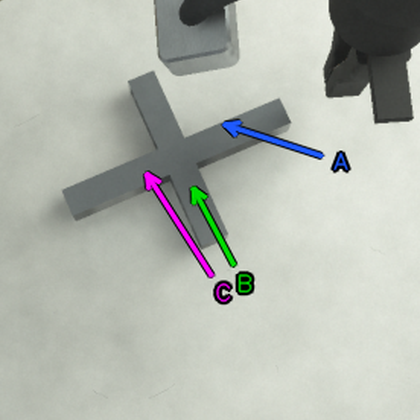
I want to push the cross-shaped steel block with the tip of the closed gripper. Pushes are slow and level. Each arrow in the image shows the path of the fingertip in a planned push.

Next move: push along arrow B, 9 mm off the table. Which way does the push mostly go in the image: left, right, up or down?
up

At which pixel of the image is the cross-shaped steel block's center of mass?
[177, 159]

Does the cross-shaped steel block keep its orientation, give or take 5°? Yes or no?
Yes
